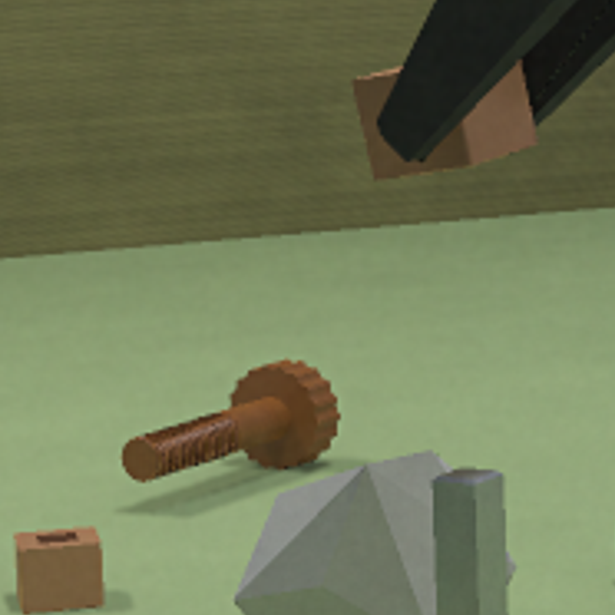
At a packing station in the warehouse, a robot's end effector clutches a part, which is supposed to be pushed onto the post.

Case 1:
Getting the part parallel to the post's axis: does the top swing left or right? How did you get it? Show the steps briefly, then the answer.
Bottom at [456, 163]
10 mm back along its center line: [441, 94]
If it were straight, that would be at [454, 93]
The difference has a component of 13.0 px left
At about 7.17 px/mm, that's 13.0 / 7.17 = 1.8 mm
Its top leans asin(1.8 / 10) = 10° that way, so its bottom points right
Answer: right

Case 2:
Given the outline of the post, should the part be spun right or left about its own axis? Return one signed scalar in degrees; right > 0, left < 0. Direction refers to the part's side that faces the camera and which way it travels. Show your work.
Across its bottom, its midline runs from [407, 170] to [507, 155]
Matched to the post, that would run from [407, 170] to [507, 155]
So it's rolled about 0°
Answer: 0

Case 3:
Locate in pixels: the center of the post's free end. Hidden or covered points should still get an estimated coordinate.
[467, 473]

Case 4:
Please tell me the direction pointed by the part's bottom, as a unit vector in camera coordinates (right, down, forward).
[0.19, 0.97, 0.15]

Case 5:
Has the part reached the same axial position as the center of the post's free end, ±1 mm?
no

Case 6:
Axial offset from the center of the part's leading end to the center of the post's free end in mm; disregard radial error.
45.1 mm

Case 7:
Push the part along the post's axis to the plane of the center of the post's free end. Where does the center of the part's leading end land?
[467, 473]
